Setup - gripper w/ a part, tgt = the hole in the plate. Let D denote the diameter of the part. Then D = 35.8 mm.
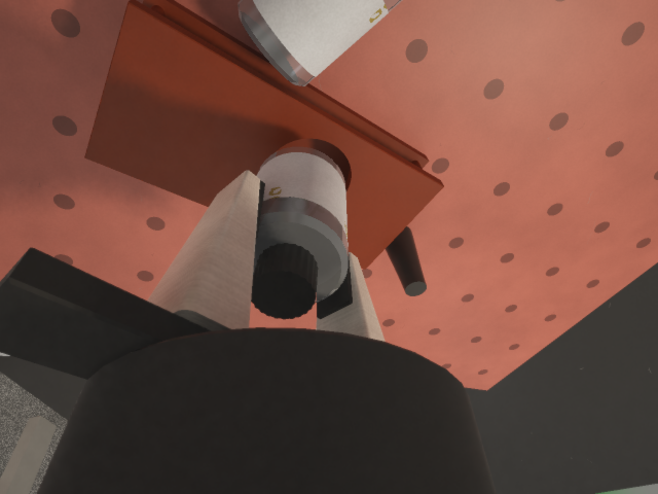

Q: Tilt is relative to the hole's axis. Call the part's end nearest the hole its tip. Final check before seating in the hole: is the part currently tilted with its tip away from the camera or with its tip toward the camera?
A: It is tilted with its tip 7° away from the camera.
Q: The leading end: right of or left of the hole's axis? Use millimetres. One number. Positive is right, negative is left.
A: -4
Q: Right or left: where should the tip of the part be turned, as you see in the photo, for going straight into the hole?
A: left
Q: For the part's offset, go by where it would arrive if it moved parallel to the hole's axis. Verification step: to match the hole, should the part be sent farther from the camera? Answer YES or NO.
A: YES
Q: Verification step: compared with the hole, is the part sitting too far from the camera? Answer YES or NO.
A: NO
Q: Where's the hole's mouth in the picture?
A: (308, 178)
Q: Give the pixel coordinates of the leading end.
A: (301, 187)
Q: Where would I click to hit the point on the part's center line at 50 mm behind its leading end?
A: (287, 265)
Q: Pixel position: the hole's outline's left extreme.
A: (265, 182)
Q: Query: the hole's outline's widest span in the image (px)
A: 86 px
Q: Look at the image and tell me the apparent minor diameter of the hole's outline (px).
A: 74 px
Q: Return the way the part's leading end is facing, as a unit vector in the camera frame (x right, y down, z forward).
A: [0.02, -0.57, 0.82]
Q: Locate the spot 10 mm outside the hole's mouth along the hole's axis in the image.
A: (310, 191)
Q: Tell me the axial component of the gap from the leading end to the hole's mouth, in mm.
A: 14 mm
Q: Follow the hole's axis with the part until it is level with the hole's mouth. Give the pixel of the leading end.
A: (299, 168)
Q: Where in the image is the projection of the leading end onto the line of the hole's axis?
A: (311, 197)
